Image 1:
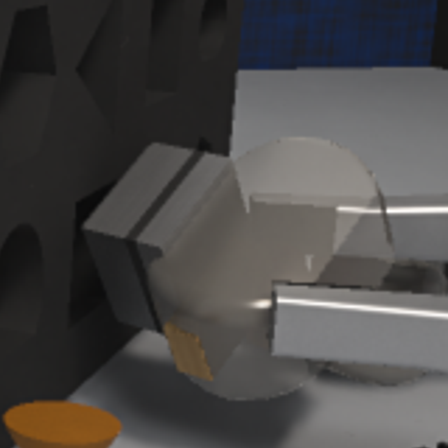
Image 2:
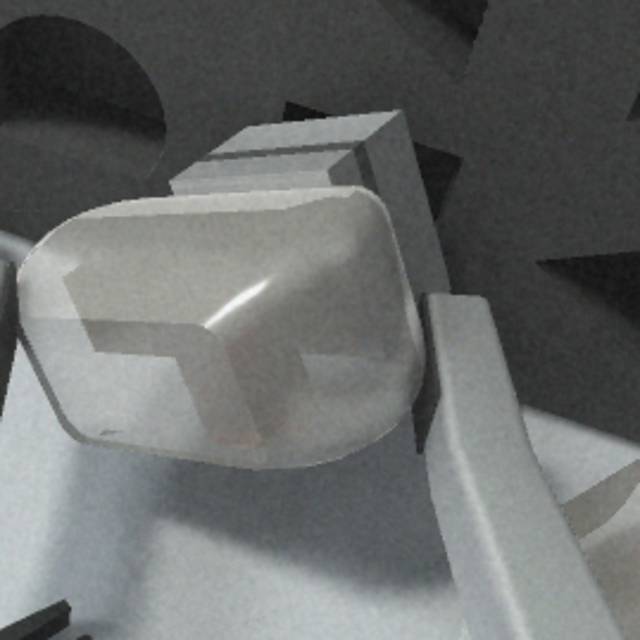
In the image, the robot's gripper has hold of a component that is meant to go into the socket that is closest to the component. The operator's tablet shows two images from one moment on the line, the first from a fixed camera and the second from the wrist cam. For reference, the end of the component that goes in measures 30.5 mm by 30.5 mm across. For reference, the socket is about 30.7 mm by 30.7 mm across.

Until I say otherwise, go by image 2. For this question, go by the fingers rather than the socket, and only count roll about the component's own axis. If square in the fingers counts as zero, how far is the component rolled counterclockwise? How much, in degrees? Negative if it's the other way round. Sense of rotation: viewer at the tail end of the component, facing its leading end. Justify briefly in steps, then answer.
Across its leading end, its midline runs from (326, 119) to (376, 280)
Square in the fingers, that would run from (366, 127) to (339, 270)
So it's rolled about 29° counterclockwise
Final answer: 29

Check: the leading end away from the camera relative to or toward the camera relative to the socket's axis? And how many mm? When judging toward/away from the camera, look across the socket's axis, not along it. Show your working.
Image 2: leading end at (352, 202), socket at (353, 202)
Image 1: leading end at (131, 231), socket at (92, 252)
Let g be the gap along the axis, d the offset away from image 2's camera, and s the offset to the right in image 2
s ≈ -0.1 mm
In image 2 it looks 0.2 mm out along the axis: 0.6 g + 0.8 d = 0.2
In image 1 it looks 8.4 mm out along the axis: 0.96 g + 0.05 d + 0.28 s = 8.4
Solving: g = 9.1 mm, d = -6.6 mm
Final answer: Toward, 6.6 mm

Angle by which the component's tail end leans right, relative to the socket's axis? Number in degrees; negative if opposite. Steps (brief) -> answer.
Leading end at (352, 202)
50 mm back along its center line: (160, 367)
If it were straight, that would be at (267, 415)
The difference has a component of 118.6 px left
At about 7.47 px/mm, that's 118.6 / 7.47 = 15.9 mm
Its tail end leans asin(15.9 / 50) = 19° that way, so its leading end points right
Final answer: -19

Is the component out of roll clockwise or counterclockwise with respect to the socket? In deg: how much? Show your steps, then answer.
Across its leading end, its midline runs from (326, 119) to (376, 280)
Matched to the socket, that would run from (373, 130) to (333, 267)
So it's rolled about 34° counterclockwise
Final answer: Counterclockwise, 34°
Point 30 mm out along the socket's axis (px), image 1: (216, 271)
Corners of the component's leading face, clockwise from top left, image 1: (148, 146), (177, 234), (114, 315), (81, 227)
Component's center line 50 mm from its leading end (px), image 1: (323, 278)
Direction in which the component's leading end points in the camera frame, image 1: [-0.73, -0.20, 0.66]
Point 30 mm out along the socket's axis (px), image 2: (310, 311)
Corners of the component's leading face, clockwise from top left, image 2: (257, 127), (403, 111), (449, 280), (309, 279)
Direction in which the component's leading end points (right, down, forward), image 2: [0.55, -0.54, 0.63]
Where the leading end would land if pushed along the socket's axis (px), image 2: (364, 172)
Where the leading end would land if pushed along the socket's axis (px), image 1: (94, 226)
